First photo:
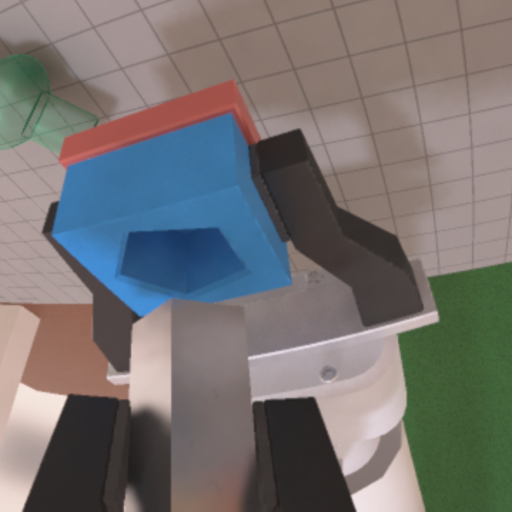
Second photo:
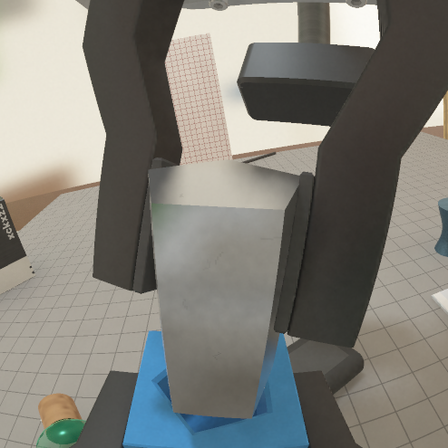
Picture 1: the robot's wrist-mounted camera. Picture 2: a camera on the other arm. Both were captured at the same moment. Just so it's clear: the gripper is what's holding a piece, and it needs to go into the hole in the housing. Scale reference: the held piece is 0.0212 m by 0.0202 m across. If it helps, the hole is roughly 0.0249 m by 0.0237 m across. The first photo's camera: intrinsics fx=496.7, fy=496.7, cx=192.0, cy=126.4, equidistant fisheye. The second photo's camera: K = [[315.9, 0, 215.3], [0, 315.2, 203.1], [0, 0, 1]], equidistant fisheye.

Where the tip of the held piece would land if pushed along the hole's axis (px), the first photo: (192, 279)
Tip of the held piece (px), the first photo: (192, 324)
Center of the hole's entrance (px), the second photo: (215, 382)
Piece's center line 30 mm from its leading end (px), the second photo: (221, 234)
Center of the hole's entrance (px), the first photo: (179, 265)
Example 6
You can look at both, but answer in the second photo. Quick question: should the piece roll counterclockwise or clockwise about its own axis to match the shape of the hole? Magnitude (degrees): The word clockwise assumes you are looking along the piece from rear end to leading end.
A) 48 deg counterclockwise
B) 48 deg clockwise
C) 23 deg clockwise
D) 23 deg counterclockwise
D
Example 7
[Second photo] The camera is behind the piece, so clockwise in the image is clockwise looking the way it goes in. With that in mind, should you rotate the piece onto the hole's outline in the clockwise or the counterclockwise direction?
Rotate it in the counterclockwise direction.
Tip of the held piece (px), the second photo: (216, 376)
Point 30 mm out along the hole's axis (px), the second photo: (215, 272)
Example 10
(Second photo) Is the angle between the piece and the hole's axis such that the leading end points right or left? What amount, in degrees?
Left, 1 deg
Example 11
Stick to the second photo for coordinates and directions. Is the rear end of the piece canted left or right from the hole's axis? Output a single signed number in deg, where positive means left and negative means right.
-1
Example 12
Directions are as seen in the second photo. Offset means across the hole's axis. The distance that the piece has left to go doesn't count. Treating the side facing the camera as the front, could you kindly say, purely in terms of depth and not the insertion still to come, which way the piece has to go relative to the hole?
Toward the back
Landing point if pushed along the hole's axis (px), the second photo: (216, 403)
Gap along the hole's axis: 9.9 mm
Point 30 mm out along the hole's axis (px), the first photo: (177, 420)
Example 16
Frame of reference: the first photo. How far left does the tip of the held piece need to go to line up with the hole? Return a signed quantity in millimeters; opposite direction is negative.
2.5
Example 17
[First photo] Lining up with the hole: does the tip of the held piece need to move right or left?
Left
